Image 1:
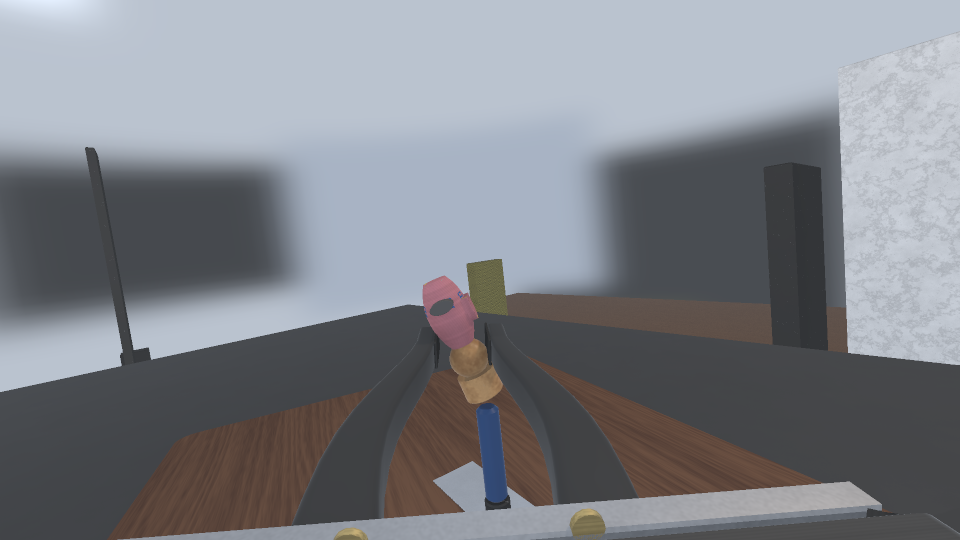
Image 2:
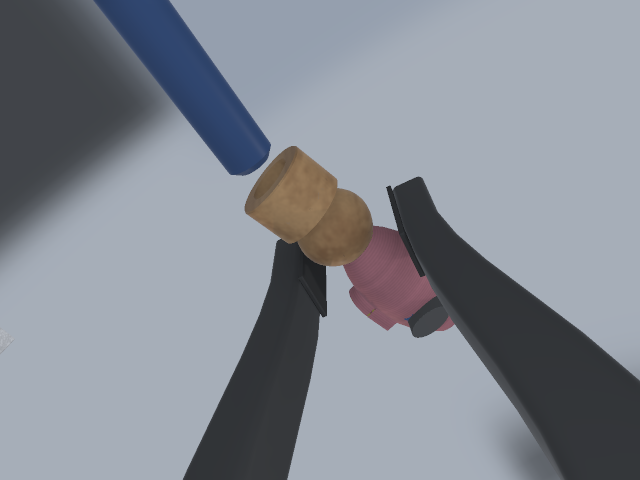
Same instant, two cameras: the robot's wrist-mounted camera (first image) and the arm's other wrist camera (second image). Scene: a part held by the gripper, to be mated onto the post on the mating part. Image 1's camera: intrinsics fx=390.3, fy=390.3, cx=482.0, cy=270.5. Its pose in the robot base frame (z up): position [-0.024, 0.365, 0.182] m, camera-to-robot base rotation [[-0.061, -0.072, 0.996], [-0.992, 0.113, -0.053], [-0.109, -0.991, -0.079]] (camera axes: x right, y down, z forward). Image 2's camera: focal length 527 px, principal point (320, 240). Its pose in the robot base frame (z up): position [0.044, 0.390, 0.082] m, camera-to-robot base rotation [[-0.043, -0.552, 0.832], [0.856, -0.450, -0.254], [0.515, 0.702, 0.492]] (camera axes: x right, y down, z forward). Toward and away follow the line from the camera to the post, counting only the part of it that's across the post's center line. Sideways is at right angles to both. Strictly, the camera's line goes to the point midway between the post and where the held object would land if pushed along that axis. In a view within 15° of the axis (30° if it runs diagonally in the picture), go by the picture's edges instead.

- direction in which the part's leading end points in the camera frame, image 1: [0.40, 0.91, 0.12]
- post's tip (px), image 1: (486, 406)
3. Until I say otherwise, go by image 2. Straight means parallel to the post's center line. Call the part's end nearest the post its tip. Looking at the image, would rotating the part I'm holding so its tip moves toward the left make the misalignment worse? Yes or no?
Yes
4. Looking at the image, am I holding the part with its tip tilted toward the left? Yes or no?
Yes
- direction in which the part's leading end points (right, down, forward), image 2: [-0.75, -0.55, -0.37]
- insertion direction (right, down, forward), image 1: [0.11, 0.99, 0.08]
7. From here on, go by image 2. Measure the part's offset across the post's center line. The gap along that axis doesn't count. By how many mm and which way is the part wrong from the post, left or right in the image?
1 mm right
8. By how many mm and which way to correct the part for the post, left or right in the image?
1 mm left
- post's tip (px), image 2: (254, 164)
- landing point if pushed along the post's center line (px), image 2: (254, 159)
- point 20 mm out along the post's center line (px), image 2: (310, 240)
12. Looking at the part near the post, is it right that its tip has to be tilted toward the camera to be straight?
Yes
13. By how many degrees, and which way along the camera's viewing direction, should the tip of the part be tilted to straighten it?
6.8° toward the camera
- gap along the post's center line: 5 mm
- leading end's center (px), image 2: (269, 178)
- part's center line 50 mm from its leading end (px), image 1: (435, 284)
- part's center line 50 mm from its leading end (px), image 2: (441, 308)
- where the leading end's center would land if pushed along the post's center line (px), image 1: (486, 403)
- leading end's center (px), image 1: (485, 392)
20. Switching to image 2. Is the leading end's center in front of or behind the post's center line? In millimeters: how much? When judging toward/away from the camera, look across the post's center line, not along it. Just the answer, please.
behind, 2 mm
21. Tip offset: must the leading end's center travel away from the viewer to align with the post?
no
